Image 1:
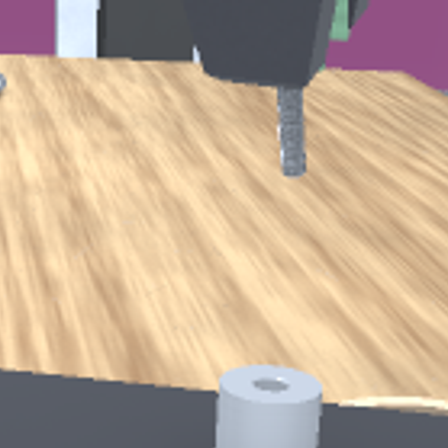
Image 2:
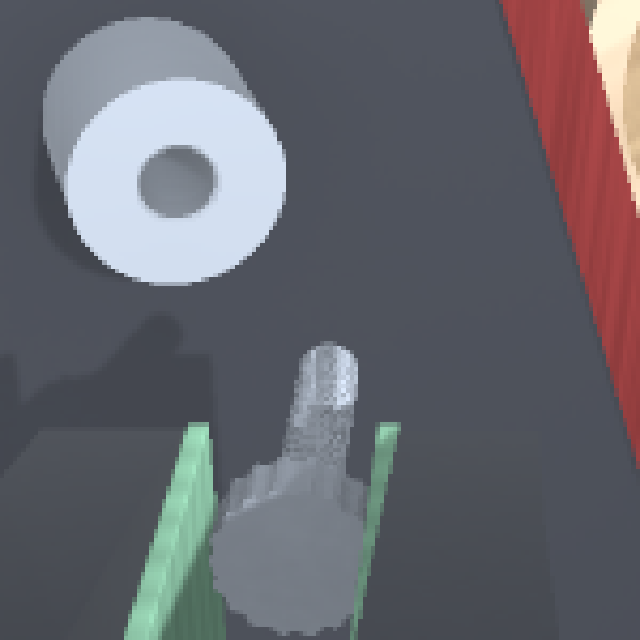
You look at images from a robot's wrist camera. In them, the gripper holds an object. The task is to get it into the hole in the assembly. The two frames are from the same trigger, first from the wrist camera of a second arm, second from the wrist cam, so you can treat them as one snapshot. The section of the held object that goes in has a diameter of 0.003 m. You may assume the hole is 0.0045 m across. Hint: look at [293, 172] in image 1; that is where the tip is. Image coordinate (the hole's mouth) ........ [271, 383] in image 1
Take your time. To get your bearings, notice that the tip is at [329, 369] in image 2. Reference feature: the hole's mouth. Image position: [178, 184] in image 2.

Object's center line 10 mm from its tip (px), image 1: [289, 94]
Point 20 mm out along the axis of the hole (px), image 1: [284, 229]
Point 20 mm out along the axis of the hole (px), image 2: [247, 329]
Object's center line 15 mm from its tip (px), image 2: [300, 527]
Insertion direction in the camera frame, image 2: [-0.33, -0.47, 0.82]
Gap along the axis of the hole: 26.2 mm
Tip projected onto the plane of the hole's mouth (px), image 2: [224, 172]
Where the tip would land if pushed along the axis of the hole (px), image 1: [276, 376]

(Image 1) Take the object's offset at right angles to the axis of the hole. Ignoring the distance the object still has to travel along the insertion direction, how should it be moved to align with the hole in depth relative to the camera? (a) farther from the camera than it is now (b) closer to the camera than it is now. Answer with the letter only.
b

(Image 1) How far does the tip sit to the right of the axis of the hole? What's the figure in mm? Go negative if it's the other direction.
0.6

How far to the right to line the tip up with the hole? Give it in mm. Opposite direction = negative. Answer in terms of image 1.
-0.6

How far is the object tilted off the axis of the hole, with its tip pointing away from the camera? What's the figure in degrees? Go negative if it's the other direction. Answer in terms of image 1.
17

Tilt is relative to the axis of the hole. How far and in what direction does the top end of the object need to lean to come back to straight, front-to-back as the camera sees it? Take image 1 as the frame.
17° away from the camera

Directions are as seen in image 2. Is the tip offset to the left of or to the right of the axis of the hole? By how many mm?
Right, 2.8 mm

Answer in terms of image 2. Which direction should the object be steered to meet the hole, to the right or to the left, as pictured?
It should be steered to the left.
